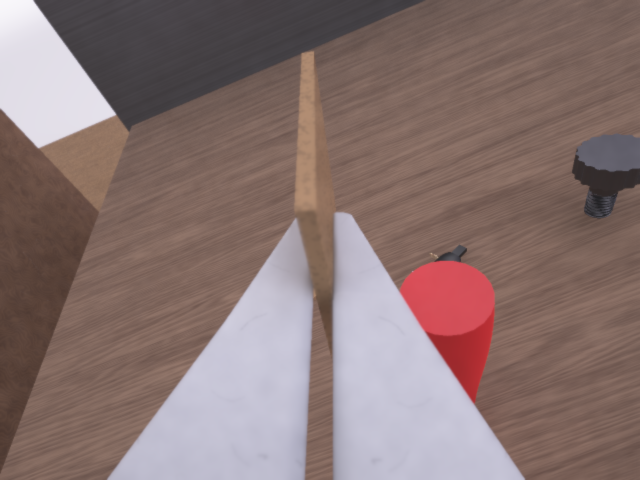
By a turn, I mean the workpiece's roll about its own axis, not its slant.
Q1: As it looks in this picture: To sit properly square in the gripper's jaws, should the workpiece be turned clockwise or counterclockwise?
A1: Clockwise
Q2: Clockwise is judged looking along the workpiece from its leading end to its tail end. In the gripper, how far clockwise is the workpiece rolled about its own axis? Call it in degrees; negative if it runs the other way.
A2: 8
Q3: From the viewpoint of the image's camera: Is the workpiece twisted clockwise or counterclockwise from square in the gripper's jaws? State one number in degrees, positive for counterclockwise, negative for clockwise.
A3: 8
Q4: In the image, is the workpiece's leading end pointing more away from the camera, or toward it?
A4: Away
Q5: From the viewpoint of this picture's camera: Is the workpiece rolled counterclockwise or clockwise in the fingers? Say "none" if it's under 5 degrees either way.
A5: Counterclockwise
